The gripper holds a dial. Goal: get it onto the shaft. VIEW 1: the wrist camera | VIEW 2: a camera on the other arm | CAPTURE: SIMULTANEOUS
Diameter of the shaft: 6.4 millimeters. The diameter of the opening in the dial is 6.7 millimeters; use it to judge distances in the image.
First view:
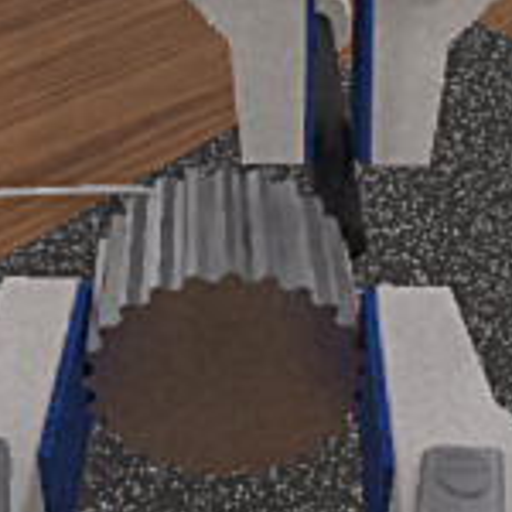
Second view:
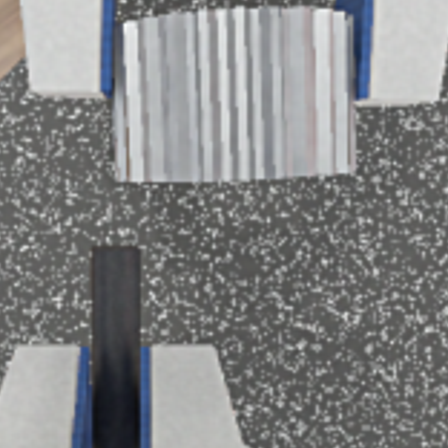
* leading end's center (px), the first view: [222, 269]
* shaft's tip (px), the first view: [341, 245]
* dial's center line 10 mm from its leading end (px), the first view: [225, 329]
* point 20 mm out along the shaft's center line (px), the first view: [356, 359]
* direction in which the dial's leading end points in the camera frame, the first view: [-0.05, -0.55, 0.83]
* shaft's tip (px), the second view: [115, 247]
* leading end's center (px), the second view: [234, 174]
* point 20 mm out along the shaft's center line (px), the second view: [114, 87]
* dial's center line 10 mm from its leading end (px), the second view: [231, 91]
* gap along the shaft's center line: 9 mm
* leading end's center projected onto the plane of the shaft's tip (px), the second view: [233, 250]
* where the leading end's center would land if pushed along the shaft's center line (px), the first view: [224, 221]

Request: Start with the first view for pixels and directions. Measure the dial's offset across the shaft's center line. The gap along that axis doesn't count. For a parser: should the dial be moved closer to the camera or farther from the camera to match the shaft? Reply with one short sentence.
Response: It should be moved farther from the camera.

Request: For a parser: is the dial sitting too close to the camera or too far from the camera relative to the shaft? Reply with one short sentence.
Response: It is too close to the camera.

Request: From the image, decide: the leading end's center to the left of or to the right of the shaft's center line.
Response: left

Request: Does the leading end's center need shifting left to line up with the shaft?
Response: no

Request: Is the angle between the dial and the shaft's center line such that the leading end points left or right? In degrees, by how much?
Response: left, 2.4°
